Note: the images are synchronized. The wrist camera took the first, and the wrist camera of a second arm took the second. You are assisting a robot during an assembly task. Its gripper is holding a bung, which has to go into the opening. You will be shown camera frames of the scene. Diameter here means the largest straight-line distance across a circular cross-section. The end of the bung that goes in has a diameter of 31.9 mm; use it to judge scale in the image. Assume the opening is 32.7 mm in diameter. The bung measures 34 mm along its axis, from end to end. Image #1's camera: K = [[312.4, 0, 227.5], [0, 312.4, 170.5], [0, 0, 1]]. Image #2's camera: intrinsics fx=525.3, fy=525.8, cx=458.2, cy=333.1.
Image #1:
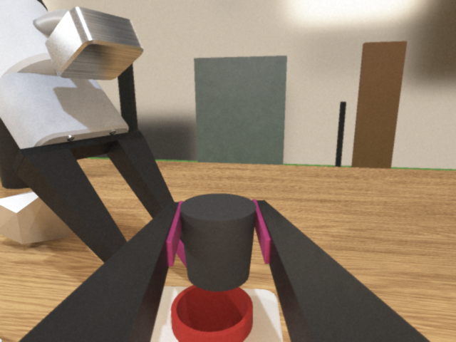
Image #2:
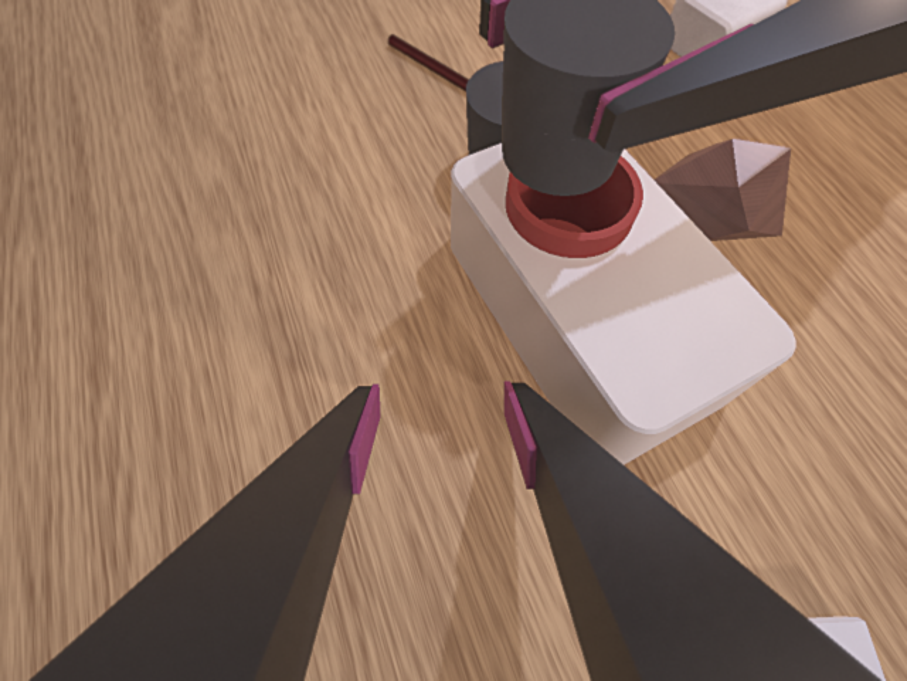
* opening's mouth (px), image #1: x=212, y=305
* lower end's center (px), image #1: x=218, y=272
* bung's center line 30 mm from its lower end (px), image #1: x=218, y=212
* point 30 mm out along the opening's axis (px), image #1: x=210, y=246
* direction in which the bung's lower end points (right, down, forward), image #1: [-0.01, 0.97, 0.25]
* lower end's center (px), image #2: x=558, y=152
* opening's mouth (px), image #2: x=575, y=185
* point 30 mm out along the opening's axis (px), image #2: x=604, y=92
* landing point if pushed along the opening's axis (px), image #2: x=549, y=188
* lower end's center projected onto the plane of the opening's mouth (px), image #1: x=218, y=296
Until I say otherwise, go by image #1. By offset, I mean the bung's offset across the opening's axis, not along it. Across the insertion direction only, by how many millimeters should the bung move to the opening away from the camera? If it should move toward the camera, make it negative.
-7 mm
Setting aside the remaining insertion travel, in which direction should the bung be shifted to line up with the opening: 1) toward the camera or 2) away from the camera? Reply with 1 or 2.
1
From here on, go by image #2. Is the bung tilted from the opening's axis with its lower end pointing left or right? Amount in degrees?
right, 1°
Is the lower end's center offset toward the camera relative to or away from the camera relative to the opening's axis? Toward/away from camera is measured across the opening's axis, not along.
toward
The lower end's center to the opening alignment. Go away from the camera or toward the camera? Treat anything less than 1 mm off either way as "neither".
away
